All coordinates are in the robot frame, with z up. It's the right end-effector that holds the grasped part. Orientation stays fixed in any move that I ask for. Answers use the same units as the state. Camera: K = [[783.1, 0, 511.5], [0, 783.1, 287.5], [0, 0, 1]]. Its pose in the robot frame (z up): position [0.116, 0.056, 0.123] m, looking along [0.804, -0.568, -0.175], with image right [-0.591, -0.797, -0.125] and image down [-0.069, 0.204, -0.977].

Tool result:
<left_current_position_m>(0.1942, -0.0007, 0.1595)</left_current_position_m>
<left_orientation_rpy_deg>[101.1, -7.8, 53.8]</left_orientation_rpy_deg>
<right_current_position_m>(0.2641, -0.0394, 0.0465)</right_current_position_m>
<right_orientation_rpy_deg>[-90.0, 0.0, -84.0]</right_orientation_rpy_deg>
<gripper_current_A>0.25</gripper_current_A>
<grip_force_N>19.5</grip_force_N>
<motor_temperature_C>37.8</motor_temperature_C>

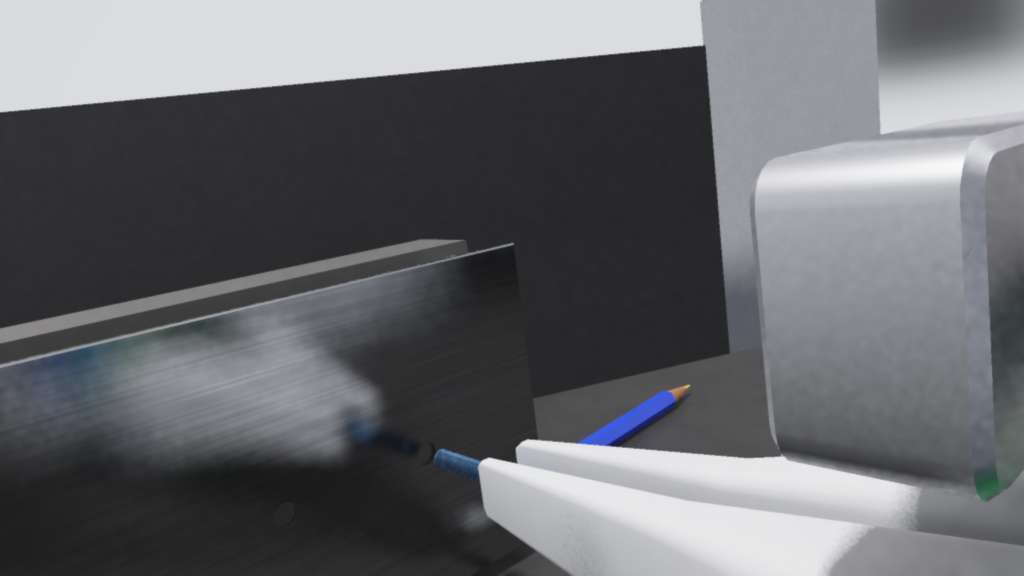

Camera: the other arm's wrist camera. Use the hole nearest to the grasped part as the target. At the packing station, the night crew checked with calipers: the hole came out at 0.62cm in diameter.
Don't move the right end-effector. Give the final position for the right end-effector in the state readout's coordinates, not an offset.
(0.2641, -0.0394, 0.0465)
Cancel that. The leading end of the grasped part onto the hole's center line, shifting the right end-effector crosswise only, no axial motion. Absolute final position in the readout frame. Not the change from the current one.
(0.2641, -0.0394, 0.0463)
